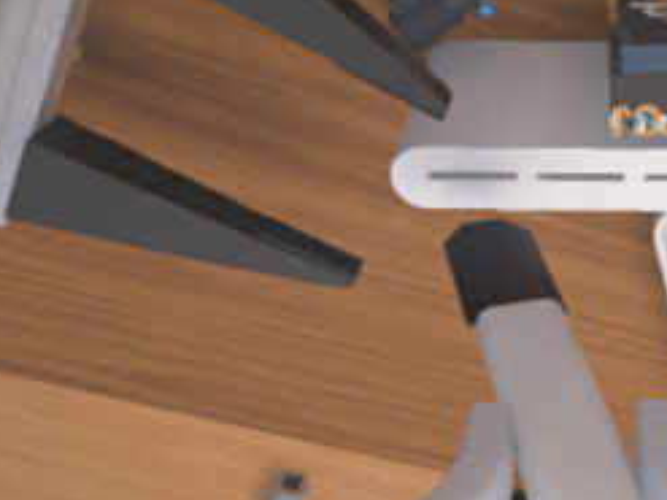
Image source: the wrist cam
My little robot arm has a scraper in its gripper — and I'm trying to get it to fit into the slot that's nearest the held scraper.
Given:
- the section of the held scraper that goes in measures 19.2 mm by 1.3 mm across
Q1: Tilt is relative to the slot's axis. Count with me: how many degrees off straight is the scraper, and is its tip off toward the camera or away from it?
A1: 12 degrees, away from the camera.

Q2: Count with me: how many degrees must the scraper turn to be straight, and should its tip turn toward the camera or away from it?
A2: 12 degrees, toward the camera.

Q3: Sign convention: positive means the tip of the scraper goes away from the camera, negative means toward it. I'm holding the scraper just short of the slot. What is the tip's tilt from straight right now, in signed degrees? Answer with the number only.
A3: 12

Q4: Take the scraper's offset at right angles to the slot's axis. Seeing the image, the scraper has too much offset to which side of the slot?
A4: The right

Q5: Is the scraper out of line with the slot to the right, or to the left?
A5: right

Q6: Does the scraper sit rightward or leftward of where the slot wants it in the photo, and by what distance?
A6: Rightward, 4 mm

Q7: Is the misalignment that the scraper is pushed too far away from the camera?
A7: Yes

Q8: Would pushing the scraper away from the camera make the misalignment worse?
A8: Yes

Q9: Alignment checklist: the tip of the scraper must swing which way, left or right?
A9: right
